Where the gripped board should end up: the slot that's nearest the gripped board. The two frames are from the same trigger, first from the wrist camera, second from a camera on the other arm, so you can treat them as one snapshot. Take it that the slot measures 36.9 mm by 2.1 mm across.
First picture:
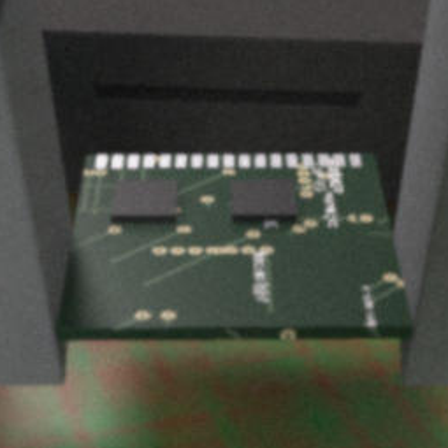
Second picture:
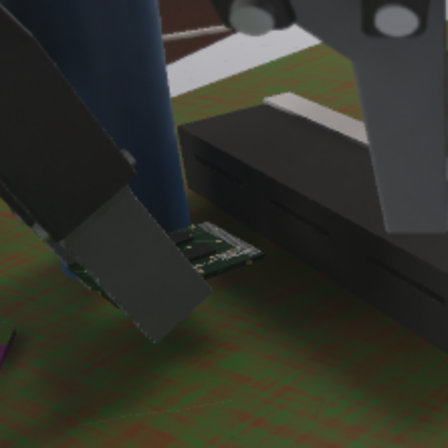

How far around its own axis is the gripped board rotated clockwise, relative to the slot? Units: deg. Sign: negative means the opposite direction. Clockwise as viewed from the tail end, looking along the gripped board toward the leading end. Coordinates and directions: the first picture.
-1
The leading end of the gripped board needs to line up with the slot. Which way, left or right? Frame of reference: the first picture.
left
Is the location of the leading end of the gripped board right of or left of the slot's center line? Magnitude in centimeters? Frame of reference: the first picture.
right, 0.1 cm
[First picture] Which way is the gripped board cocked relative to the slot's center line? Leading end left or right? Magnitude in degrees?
left, 2°
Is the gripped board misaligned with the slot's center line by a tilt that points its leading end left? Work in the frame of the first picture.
yes
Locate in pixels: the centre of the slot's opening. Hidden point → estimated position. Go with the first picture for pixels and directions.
[227, 96]
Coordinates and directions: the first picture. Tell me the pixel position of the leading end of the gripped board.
[230, 159]
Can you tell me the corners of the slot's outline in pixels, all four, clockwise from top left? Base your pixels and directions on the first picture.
[95, 85], [360, 94], [359, 108], [95, 99]
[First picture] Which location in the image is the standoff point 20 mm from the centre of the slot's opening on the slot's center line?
[222, 155]
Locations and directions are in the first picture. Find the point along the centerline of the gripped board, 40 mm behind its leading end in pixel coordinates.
[234, 315]
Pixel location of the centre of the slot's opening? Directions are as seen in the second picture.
[298, 217]
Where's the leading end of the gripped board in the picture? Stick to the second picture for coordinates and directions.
[235, 238]
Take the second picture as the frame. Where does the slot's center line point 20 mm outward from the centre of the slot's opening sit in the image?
[238, 236]
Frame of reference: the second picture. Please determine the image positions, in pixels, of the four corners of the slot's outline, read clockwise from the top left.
[269, 197], [328, 231], [329, 238], [270, 203]
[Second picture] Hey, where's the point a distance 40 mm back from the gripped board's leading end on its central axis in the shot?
[105, 282]
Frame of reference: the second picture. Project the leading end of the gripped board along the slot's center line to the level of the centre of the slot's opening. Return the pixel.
[299, 218]
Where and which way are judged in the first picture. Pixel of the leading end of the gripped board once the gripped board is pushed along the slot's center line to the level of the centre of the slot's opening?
[234, 97]
